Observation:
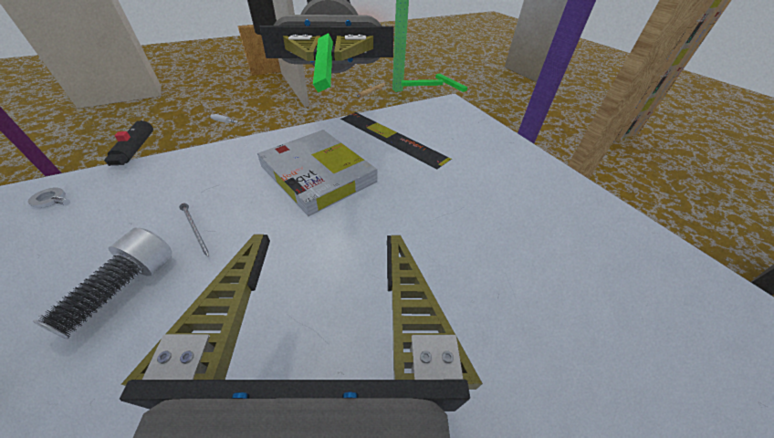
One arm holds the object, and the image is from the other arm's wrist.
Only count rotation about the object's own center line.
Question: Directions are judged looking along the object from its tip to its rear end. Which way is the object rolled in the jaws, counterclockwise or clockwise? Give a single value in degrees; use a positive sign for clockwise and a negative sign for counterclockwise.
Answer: -23
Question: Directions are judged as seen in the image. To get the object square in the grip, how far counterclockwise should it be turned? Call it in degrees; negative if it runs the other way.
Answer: -23
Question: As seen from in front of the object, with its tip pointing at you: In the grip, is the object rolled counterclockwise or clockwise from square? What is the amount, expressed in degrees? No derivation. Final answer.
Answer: 23° counterclockwise
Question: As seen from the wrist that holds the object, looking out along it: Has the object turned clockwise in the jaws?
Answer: yes
